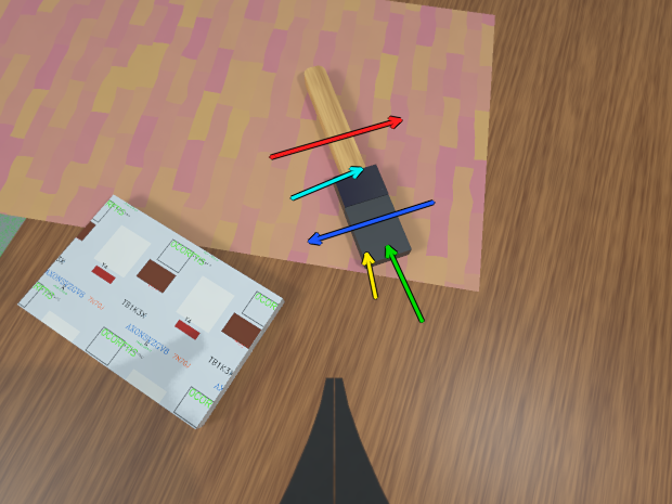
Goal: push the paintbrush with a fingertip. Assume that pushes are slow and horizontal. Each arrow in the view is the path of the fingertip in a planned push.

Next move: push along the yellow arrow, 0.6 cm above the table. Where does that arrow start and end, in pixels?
From (375, 297) to (366, 254)

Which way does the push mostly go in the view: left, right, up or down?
up

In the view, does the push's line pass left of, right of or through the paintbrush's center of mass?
Through it

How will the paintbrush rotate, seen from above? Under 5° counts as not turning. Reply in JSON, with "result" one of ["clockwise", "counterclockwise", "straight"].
{"result": "straight"}
